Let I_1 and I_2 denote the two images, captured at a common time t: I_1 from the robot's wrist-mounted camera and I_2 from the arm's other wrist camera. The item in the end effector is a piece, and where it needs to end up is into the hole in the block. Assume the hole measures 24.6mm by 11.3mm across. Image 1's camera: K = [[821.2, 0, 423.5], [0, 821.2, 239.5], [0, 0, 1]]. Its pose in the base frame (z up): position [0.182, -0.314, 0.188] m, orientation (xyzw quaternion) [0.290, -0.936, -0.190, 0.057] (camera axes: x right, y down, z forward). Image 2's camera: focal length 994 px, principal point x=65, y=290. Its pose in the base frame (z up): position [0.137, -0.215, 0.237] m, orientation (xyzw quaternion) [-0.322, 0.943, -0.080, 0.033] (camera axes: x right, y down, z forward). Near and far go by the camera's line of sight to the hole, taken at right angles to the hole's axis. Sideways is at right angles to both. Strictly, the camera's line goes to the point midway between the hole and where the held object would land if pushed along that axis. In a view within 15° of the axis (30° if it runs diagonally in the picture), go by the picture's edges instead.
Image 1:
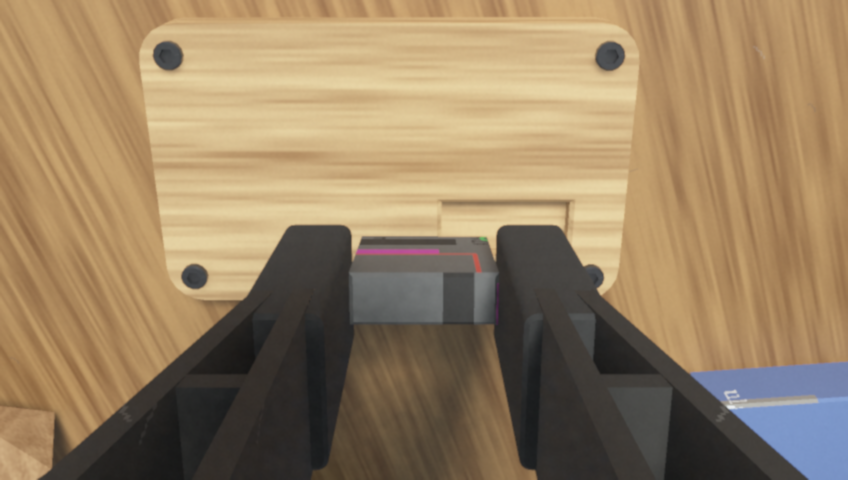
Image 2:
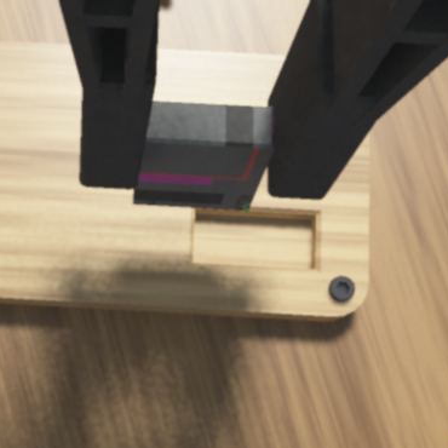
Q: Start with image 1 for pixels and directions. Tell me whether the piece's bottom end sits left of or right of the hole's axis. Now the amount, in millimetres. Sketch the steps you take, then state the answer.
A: Leading end at x=424, y=257, hole at x=504, y=230
Gap along the axis ≈ 20.2 mm
Pushed straight in, it lands at x=424, y=214
Its miss has a component of 77.9 px left
Scale that way ≈ 5.19 px/mm
Offset = 77.9 / 5.19 = 15.0 mm
Answer: 15.0 mm left
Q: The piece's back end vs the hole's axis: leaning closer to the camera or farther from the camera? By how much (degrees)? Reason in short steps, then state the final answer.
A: Leading end at x=424, y=257
20 mm back along its center line: x=424, y=290
If it were straight, that would be at x=423, y=313
The difference has a component of 21.4 px closer to the camera
At about 6.12 px/mm, that's 21.4 / 6.12 = 3.5 mm
Its back end leans asin(3.5 / 20) = 10° that way, so its leading end points farther from the camera
Answer: 10 degrees closer
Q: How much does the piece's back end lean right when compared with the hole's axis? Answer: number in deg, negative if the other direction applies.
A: 1
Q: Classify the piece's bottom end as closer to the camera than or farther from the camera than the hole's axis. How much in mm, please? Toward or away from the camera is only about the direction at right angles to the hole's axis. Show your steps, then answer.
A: Image 1: leading end at x=424, y=257, hole at x=504, y=230
Image 2: leading end at x=190, y=190, hole at x=255, y=237
Let g be the gap along the axis, d the offset away from image 1's camera, and s the offset to the right in image 1
s ≈ -15.0 mm
In image 1 it looks 1.3 mm out along the axis: 0.39 g + 0.91 d + 0.11 s = 1.3
In image 2 it looks -0.3 mm out along the axis: 0.28 g - 0.71 d + 0.65 s = -0.3
Solving: g = 20.1 mm, d = -5.4 mm
Answer: 5.4 mm closer
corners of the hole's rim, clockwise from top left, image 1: x=441, y=203, x=570, y=203, x=566, y=257, x=441, y=257
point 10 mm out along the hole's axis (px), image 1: x=509, y=251
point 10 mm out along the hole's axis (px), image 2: x=264, y=226
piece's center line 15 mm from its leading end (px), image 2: x=201, y=151
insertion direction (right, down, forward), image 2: [0.01, 0.17, 0.99]
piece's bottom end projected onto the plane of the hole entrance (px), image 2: x=179, y=217
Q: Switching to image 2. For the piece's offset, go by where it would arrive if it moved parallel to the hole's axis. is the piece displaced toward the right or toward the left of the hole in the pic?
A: toward the left
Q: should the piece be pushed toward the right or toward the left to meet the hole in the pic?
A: toward the right
